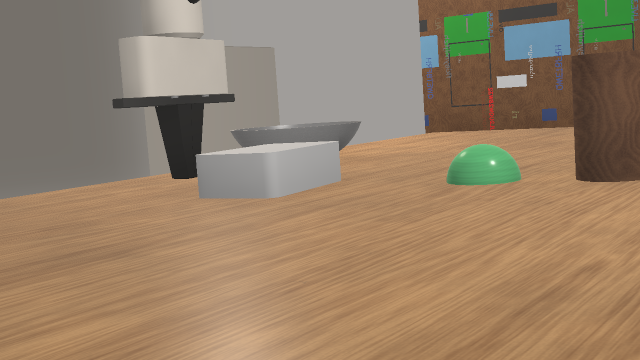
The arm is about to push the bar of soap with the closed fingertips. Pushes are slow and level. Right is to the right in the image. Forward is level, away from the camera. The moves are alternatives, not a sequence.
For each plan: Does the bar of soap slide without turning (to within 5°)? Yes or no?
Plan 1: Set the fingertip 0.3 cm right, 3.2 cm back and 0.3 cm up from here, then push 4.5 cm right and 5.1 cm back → No
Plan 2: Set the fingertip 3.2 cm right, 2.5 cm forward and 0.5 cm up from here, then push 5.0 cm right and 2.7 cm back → No
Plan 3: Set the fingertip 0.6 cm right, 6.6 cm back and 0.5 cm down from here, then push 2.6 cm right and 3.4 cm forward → No
